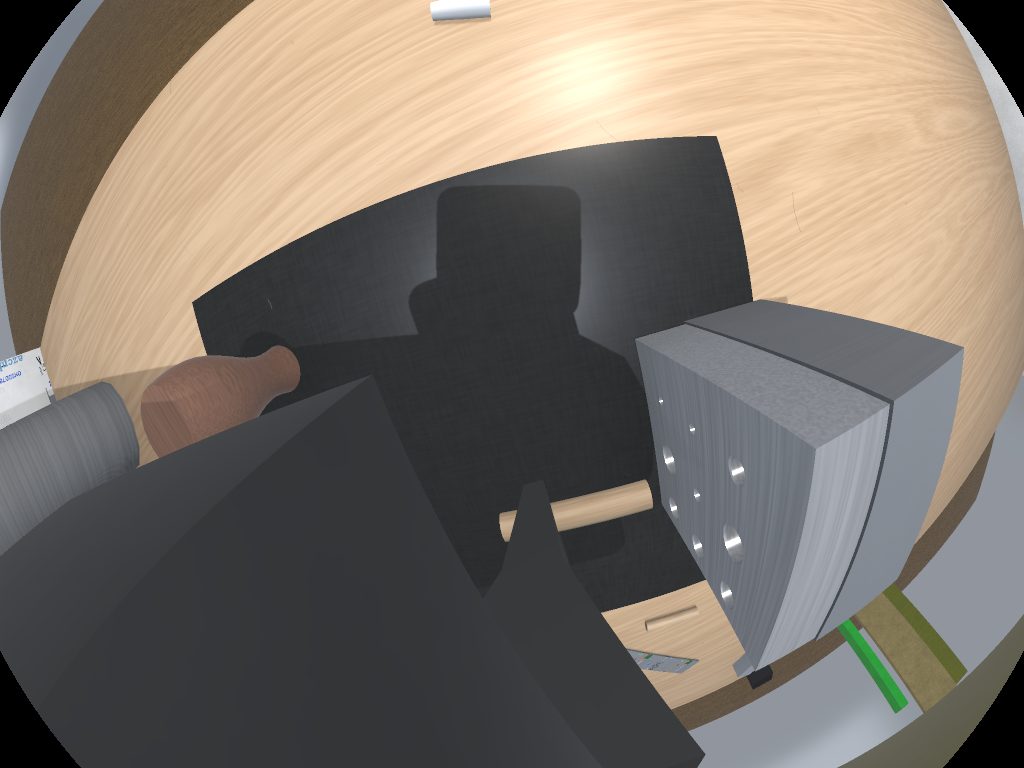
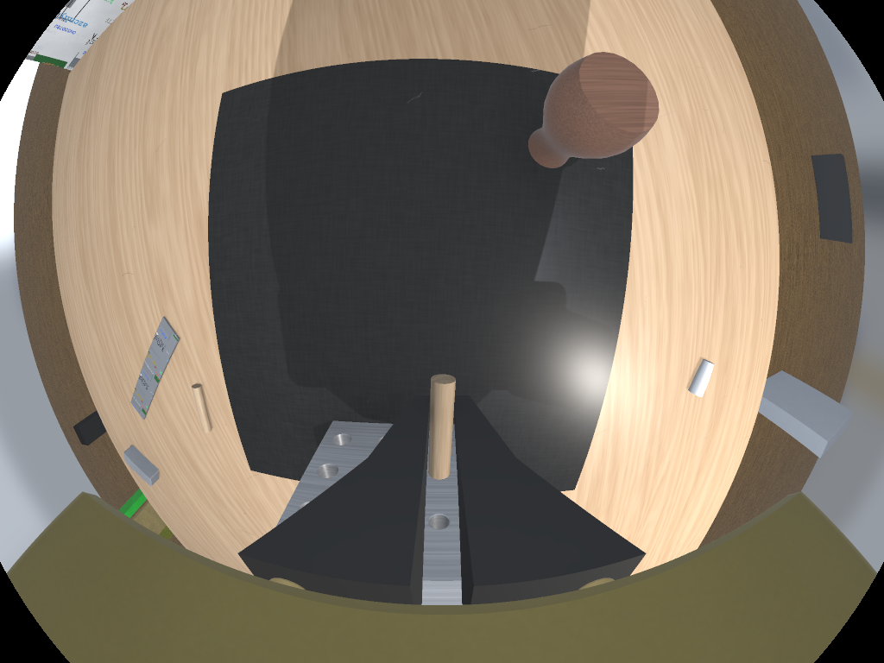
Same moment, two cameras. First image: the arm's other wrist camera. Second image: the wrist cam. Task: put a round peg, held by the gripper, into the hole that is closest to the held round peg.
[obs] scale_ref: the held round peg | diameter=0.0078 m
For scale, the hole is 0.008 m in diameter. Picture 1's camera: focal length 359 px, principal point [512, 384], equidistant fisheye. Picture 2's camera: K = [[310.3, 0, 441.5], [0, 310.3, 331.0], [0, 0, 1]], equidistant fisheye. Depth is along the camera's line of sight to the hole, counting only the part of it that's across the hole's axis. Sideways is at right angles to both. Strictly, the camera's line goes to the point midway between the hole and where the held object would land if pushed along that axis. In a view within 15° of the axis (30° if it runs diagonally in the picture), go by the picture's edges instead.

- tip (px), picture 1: [648, 493]
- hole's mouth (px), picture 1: [736, 471]
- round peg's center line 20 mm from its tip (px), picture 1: [572, 513]
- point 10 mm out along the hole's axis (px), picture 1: [703, 485]
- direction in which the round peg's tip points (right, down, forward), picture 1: [0.97, -0.24, -0.10]
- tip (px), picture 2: [439, 472]
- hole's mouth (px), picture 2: [439, 521]
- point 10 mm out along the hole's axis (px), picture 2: [439, 505]
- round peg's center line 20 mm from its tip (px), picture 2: [441, 427]
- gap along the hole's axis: 2.38 cm
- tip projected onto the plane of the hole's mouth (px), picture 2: [439, 513]
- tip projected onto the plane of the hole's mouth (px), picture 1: [728, 463]
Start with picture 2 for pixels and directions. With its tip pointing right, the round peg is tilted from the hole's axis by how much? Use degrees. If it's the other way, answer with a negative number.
-2
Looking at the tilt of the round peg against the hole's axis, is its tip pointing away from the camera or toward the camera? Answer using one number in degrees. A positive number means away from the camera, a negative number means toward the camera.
-2
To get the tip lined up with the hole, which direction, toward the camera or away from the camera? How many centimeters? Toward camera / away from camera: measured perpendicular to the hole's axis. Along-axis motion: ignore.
0.43 cm toward
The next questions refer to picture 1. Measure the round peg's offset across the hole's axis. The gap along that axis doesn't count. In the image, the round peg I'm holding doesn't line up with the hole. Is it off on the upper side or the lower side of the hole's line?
upper
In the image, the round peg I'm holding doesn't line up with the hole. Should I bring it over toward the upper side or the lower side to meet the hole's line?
lower
